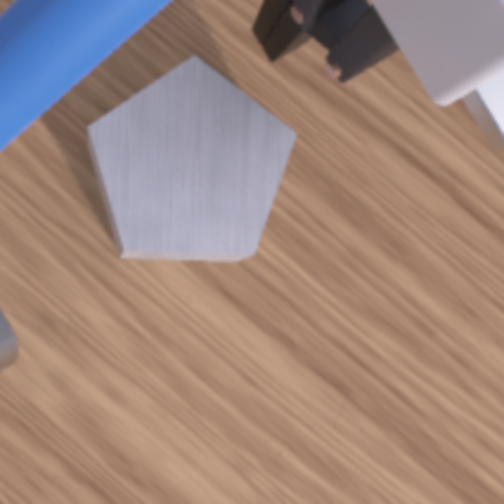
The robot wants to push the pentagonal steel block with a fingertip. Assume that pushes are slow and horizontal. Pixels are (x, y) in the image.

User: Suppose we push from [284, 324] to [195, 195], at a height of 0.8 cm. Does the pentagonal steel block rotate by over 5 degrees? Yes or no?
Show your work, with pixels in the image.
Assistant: In the image, it goes mostly up.
The center of mass is at [185, 172]. Projected to the push's height, it's at [183, 176].
The push's line passes through the center of mass.
Pushing up, through the center of mass, slides it with almost no turn.
Answer: No
